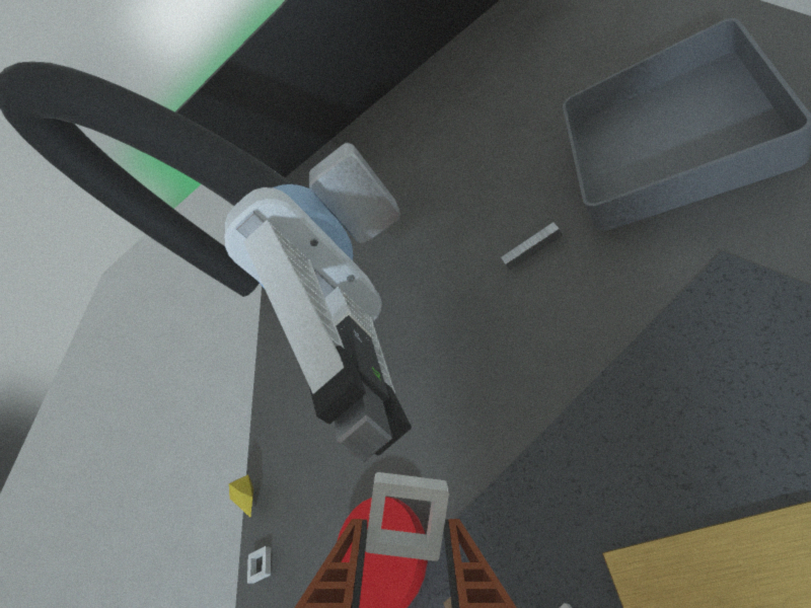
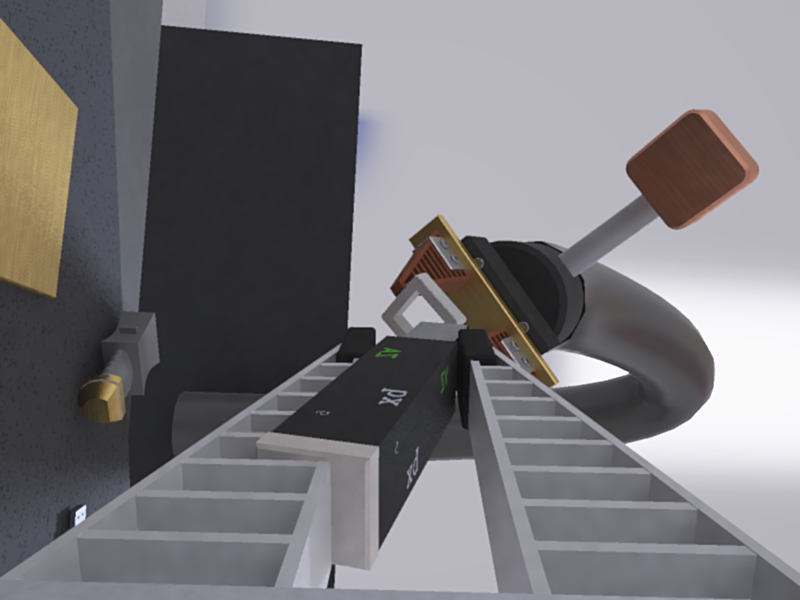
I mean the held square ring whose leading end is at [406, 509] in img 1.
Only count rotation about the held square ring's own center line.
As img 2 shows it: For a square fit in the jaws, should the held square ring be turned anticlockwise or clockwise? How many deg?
clockwise, 7.7°
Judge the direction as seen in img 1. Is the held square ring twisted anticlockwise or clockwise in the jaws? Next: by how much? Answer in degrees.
clockwise, 7.7°
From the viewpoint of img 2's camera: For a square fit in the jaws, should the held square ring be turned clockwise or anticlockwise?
clockwise
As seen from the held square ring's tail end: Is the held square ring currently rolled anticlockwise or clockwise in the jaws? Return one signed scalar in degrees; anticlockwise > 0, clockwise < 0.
-7.7
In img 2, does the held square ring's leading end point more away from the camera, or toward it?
toward
